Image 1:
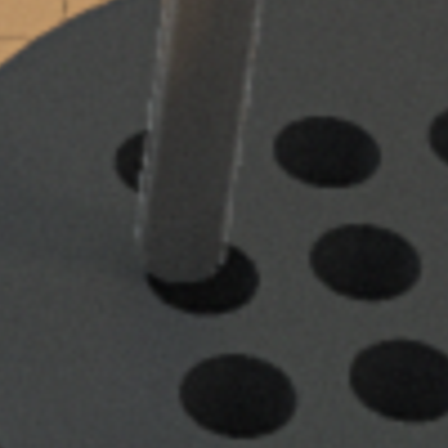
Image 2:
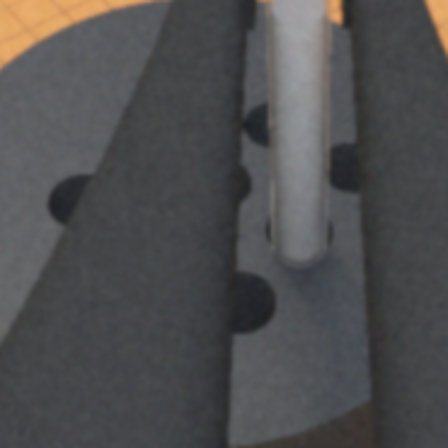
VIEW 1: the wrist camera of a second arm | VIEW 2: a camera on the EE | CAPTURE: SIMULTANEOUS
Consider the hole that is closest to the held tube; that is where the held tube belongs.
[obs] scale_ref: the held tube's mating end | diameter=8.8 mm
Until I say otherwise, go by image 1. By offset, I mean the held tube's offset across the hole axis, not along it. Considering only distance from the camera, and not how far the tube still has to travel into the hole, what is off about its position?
It is too far from the camera
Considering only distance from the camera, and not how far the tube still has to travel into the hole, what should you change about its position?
Move it closer to the camera
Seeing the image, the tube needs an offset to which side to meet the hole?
The right
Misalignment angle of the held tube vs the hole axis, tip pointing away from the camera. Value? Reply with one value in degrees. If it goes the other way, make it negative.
-3
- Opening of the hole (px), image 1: (202, 275)
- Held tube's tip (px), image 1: (178, 255)
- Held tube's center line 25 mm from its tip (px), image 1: (207, 43)
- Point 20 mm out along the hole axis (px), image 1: (220, 115)
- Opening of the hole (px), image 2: (299, 230)
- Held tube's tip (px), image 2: (299, 245)
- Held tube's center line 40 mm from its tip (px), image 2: (298, 57)
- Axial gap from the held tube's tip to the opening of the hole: 0.4 mm
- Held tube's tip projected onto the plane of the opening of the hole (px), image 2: (299, 247)
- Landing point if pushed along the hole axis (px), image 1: (178, 258)
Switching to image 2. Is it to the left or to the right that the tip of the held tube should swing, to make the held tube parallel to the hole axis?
Left
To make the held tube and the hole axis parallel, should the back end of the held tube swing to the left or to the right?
Right
